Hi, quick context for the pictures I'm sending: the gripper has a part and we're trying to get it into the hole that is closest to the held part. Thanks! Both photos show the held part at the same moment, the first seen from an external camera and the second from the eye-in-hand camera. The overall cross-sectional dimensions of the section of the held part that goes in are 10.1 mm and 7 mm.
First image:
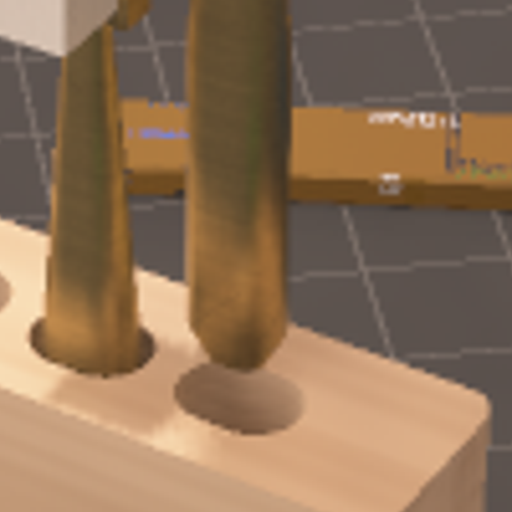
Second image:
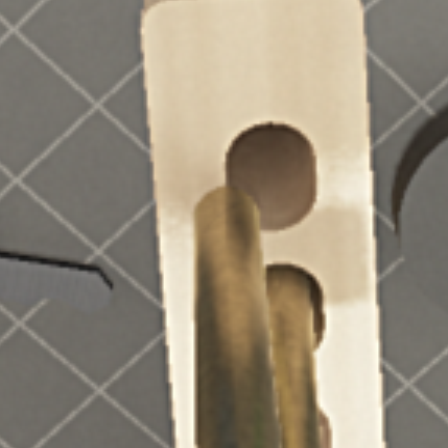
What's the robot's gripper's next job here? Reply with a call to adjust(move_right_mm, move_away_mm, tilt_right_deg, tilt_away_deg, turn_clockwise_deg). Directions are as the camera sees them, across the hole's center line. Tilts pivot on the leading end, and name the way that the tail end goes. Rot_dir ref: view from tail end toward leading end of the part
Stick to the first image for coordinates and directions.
adjust(0.3, -6.2, 1, 0, 0)

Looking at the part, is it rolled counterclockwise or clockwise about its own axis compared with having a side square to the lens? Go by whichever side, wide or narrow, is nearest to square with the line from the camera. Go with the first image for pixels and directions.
clockwise
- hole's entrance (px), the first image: x=240, y=397
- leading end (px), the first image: x=237, y=356
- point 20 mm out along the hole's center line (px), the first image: x=243, y=232
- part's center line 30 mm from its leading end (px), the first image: x=238, y=104
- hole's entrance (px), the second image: x=271, y=177
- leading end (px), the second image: x=225, y=210
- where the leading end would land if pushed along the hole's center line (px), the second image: x=225, y=209
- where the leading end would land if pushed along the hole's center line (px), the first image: x=237, y=357
